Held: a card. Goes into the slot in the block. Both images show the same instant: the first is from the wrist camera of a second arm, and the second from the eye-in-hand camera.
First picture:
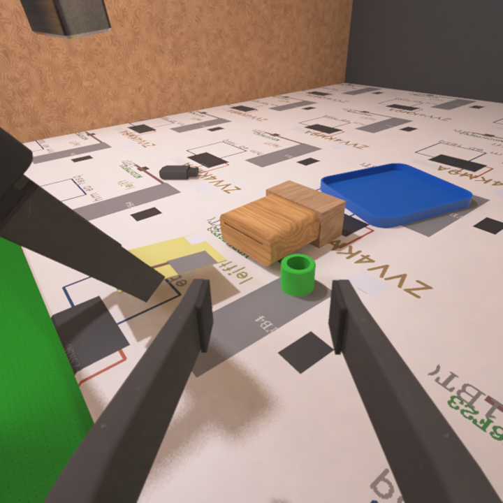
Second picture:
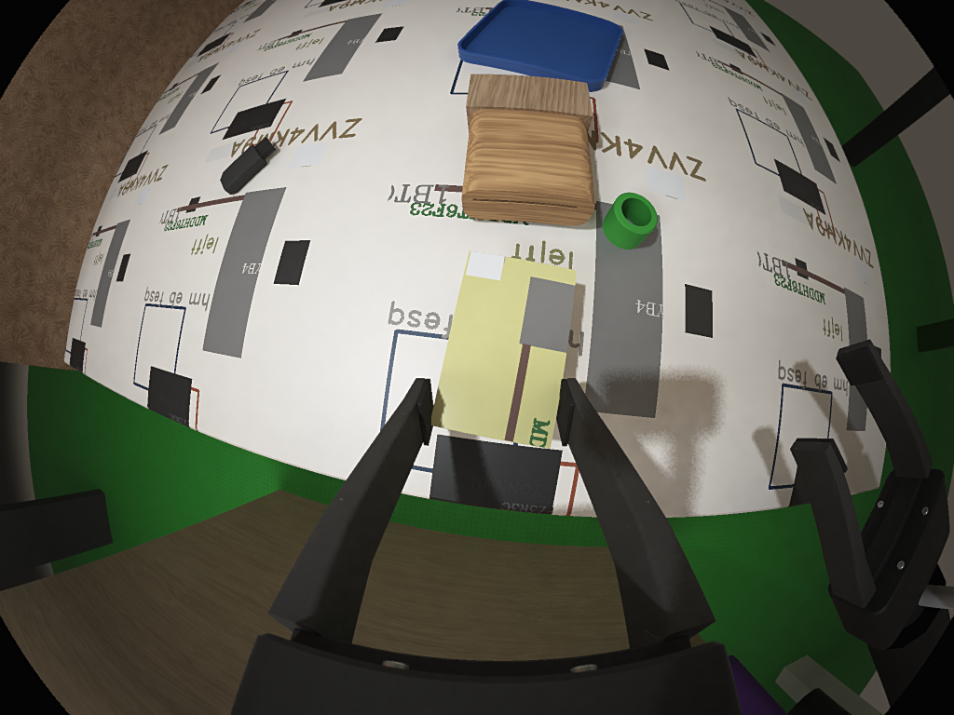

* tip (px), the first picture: x=211, y=246
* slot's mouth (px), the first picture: x=242, y=233
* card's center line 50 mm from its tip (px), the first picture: x=154, y=261
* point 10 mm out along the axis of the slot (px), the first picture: x=233, y=237
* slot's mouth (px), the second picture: x=525, y=202
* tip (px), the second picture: x=523, y=259
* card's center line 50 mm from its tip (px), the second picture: x=505, y=358
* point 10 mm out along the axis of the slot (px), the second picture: x=525, y=218
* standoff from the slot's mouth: 34.2 mm
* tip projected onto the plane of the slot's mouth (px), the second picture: x=524, y=201
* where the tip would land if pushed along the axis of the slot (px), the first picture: x=241, y=231
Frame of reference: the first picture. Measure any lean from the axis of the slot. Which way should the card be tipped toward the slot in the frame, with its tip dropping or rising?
rising
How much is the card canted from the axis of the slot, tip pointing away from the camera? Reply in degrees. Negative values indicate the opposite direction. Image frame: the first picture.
-3
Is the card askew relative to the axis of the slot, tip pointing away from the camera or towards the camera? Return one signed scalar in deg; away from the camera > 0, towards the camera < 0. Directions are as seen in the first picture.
-3
